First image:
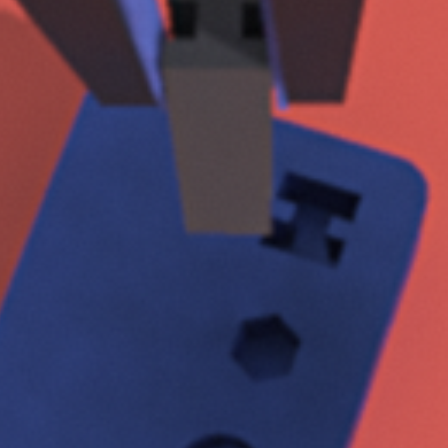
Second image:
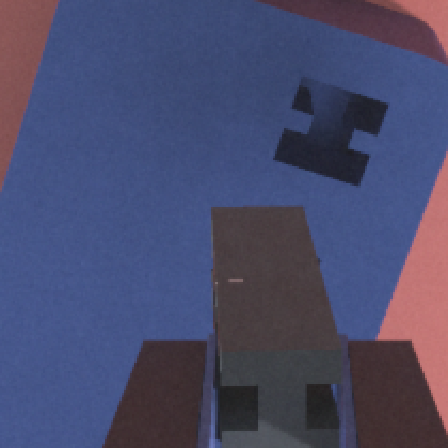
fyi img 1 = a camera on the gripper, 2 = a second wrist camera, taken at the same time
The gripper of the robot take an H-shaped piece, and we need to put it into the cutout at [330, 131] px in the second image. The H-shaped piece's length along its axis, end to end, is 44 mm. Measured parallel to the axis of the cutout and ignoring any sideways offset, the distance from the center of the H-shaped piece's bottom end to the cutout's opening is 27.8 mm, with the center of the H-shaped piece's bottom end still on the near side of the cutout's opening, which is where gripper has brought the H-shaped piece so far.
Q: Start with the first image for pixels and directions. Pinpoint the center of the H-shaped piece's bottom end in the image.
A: [229, 193]
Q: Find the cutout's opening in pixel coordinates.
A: [310, 219]
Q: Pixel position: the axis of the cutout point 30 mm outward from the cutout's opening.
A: [307, 146]
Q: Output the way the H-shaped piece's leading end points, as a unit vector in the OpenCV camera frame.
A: [-0.06, 0.26, 0.97]
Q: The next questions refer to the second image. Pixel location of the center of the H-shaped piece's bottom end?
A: [257, 250]
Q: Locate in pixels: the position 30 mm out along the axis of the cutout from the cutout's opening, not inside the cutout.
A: [344, 210]
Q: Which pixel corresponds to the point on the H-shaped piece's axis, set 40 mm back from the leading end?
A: [278, 388]
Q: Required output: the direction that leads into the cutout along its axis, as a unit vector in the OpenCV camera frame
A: [-0.02, -0.28, 0.96]
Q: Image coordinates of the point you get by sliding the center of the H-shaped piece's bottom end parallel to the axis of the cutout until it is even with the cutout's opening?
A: [256, 172]
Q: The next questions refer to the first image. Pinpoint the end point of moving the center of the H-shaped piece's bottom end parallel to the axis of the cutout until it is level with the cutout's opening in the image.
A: [242, 255]
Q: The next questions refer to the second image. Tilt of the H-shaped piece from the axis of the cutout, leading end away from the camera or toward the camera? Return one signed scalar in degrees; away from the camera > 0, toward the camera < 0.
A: 3
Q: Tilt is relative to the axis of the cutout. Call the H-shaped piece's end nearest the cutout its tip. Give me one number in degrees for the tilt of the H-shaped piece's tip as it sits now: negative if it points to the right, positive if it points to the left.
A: +3°
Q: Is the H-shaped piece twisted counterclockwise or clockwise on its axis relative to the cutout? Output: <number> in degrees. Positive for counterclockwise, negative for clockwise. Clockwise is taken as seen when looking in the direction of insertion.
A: 19
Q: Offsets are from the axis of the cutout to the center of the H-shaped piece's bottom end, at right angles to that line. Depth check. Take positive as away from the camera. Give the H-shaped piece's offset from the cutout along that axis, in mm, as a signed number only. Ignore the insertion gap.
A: +4
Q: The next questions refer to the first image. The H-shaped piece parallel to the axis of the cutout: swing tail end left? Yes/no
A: yes
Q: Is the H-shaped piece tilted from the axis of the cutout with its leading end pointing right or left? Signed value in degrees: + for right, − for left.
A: -3
